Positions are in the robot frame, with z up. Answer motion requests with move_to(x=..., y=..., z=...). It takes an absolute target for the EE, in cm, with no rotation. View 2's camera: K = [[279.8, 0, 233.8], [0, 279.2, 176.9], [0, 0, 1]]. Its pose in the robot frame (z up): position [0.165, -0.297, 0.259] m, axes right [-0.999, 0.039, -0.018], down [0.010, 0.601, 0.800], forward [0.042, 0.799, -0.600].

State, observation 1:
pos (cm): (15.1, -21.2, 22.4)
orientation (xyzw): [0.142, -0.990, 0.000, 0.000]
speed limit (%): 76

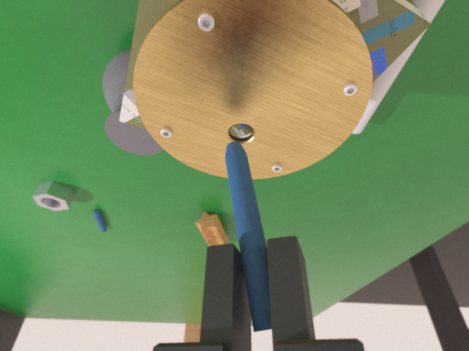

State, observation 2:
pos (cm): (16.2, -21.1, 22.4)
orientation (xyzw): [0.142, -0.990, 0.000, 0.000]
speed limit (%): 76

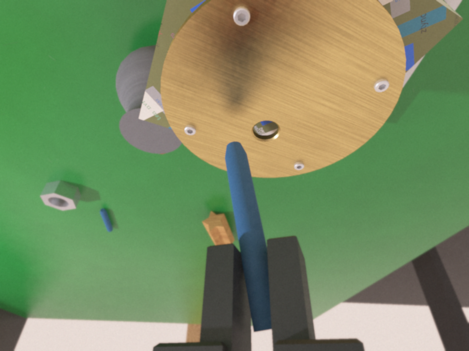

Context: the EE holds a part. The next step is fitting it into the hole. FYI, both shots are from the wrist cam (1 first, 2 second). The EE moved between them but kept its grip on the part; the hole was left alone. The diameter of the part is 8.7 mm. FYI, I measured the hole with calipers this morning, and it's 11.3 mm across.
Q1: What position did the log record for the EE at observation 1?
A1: (15.1, -21.2, 22.4)

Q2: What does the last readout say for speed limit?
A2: 76%
